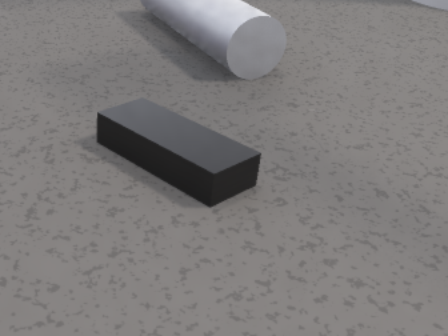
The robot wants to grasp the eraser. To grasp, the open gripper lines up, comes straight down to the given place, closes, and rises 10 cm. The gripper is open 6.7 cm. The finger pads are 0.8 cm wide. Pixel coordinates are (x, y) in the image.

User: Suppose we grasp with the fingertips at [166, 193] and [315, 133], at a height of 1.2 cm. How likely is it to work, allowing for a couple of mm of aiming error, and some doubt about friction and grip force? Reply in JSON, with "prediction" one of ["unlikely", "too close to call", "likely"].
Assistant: {"prediction": "too close to call"}
